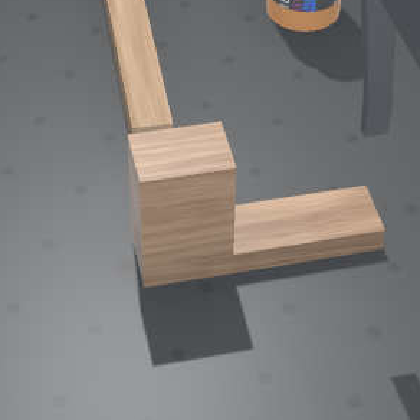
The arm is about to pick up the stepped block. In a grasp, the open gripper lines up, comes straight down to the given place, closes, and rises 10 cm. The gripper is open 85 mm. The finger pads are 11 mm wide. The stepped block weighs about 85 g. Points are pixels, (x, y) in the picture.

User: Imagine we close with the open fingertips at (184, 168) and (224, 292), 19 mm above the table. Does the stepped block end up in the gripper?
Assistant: Yes
